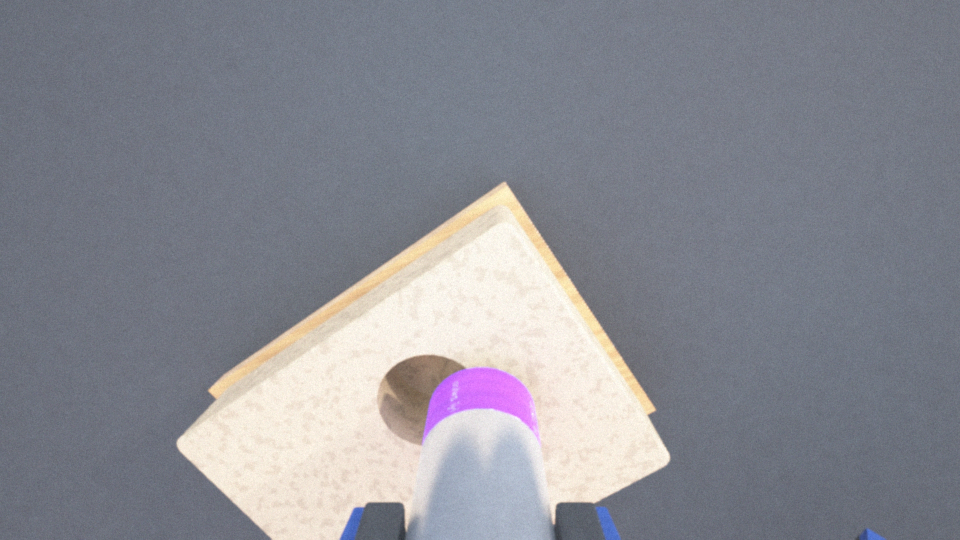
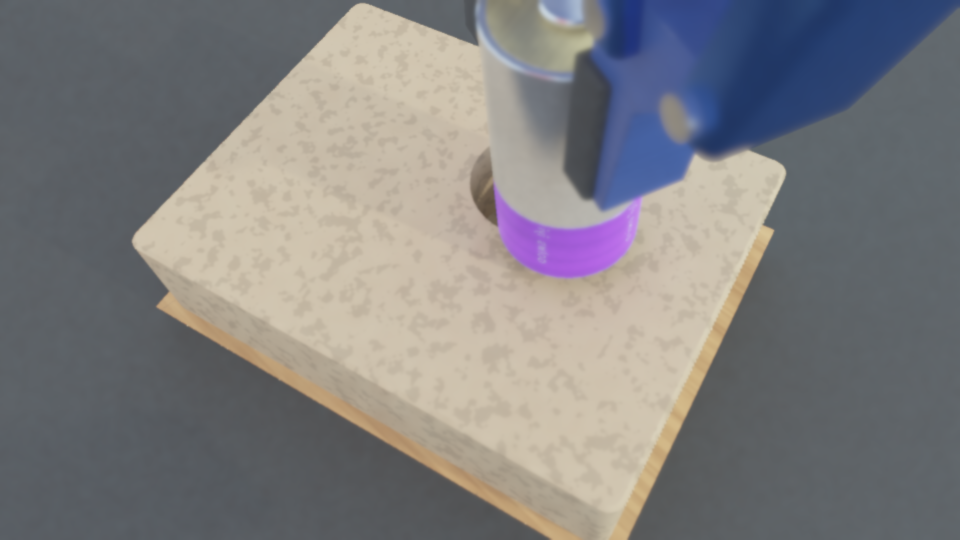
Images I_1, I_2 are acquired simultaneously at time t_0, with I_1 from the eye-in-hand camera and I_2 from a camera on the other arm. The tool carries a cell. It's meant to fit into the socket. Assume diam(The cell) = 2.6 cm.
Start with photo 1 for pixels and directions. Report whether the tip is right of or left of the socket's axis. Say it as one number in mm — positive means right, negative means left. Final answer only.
+13.2

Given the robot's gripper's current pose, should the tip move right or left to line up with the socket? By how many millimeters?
13.2 mm left

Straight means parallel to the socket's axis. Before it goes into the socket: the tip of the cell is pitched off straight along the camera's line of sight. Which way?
Toward the lens

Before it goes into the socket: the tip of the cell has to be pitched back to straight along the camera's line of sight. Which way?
Away from the lens

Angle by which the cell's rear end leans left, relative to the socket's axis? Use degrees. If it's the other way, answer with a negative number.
0
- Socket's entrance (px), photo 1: [429, 402]
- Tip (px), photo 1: [481, 412]
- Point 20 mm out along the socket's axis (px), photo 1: [420, 455]
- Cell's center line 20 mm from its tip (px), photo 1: [481, 472]
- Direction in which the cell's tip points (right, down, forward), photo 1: [0.01, -0.33, 0.94]
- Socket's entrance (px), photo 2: [536, 181]
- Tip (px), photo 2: [567, 219]
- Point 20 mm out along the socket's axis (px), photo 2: [538, 112]
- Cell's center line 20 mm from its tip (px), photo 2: [569, 151]
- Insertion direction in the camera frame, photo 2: [0.05, 0.51, 0.86]
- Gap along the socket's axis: 3.9 mm
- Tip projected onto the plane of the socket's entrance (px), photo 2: [565, 230]
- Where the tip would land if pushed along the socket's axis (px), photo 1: [481, 403]
